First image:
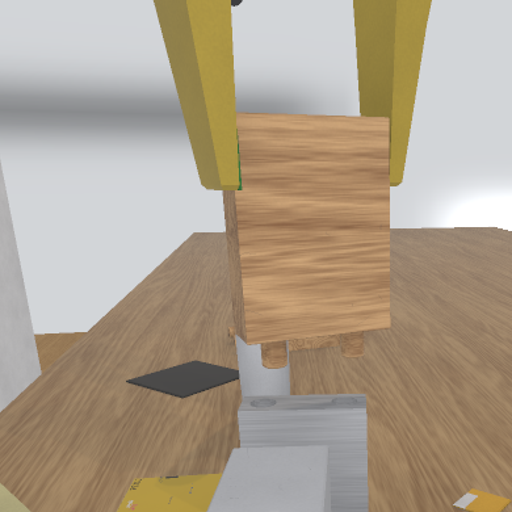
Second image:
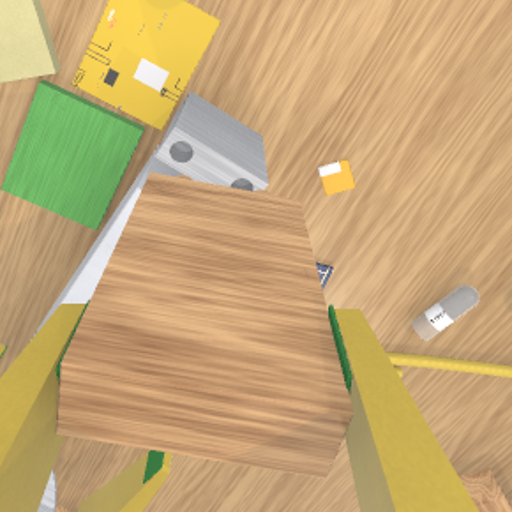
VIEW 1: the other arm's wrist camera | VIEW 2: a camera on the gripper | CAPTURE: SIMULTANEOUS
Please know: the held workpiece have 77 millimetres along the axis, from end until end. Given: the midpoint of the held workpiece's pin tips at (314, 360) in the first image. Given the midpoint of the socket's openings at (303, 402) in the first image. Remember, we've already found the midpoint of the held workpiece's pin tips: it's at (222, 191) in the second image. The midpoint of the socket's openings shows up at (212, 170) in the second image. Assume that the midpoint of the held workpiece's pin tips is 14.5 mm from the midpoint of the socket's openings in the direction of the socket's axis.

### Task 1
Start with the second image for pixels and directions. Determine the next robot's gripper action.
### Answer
Twist the held workpiece 23 degrees clockwise, as seen from its tail end. Move the held workpiece 0.0047 m left. Then guide it straight in.

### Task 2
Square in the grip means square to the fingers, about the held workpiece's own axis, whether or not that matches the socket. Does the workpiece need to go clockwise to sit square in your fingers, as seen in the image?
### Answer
No

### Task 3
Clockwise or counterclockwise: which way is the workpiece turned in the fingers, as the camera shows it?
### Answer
clockwise

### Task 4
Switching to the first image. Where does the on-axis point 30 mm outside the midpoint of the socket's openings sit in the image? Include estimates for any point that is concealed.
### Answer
(299, 317)

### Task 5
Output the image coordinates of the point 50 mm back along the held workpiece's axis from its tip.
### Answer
(308, 209)

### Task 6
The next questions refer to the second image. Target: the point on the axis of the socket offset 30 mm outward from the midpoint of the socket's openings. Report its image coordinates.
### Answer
(205, 214)

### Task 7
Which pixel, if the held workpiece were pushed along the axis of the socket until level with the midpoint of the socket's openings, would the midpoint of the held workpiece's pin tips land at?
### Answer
(223, 172)

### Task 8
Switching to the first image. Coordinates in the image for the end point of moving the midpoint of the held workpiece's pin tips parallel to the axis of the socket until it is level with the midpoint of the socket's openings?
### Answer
(316, 399)
